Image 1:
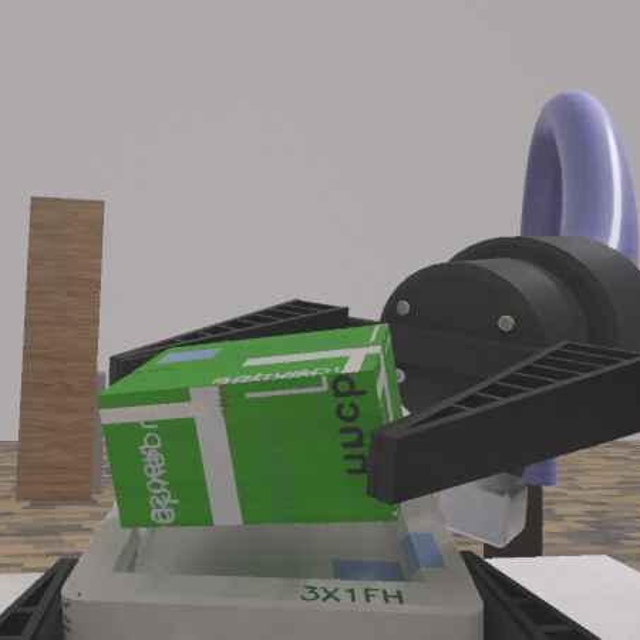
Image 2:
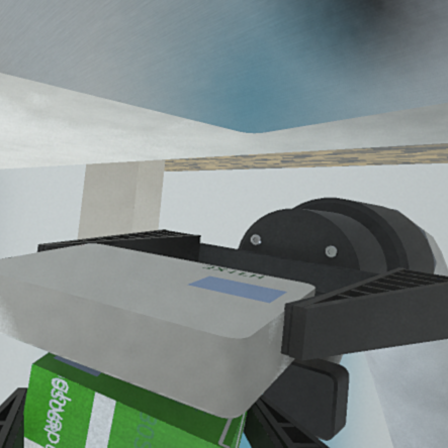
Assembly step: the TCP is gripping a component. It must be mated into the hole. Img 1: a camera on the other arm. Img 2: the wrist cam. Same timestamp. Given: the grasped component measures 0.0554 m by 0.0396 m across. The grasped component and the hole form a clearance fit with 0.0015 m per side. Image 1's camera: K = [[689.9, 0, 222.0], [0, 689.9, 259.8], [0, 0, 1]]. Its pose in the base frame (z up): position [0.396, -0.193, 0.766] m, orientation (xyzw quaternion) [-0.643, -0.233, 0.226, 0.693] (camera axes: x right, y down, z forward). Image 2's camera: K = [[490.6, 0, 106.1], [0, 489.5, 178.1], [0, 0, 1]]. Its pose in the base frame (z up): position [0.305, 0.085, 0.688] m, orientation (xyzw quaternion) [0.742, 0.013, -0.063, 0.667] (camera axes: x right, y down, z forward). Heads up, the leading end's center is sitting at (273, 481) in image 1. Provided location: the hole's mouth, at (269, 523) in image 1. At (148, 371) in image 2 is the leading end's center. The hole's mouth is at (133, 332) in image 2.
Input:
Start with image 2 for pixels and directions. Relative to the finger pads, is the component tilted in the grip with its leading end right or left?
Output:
right

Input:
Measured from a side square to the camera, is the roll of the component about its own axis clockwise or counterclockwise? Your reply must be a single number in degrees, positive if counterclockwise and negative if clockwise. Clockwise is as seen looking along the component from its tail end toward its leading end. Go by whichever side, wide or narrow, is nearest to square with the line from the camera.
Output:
15
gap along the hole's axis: 13.1 mm

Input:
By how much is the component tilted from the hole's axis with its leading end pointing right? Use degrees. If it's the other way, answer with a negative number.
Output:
7

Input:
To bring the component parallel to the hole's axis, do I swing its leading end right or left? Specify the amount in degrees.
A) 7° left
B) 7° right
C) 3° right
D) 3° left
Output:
A

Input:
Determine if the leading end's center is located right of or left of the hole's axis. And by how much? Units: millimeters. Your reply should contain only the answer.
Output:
right, 5.2 mm

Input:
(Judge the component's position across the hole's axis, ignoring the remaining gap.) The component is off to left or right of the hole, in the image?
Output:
Right
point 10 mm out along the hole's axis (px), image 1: (268, 481)

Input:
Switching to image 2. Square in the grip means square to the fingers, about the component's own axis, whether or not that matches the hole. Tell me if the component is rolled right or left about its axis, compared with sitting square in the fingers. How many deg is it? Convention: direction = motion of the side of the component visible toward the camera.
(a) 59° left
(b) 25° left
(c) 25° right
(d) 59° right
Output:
b
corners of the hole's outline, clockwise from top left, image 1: (163, 484), (386, 488), (413, 576), (123, 567)
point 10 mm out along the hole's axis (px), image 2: (130, 367)
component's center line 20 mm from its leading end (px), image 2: (136, 433)
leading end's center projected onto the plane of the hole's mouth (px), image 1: (275, 539)
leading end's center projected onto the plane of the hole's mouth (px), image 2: (151, 327)

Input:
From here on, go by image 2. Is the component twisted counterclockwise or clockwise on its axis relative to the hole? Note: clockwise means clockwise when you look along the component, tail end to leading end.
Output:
clockwise
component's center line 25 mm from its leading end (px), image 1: (254, 370)

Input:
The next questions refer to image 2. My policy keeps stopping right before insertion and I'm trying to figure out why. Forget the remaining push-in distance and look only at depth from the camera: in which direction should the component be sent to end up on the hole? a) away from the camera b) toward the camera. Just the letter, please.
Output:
b

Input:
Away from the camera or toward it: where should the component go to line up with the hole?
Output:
Toward it
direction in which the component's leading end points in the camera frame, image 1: [0.17, 0.98, 0.07]

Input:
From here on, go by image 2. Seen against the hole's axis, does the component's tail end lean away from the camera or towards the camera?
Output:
away

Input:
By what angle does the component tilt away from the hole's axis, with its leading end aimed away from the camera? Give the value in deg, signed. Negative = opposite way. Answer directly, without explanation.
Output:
-5
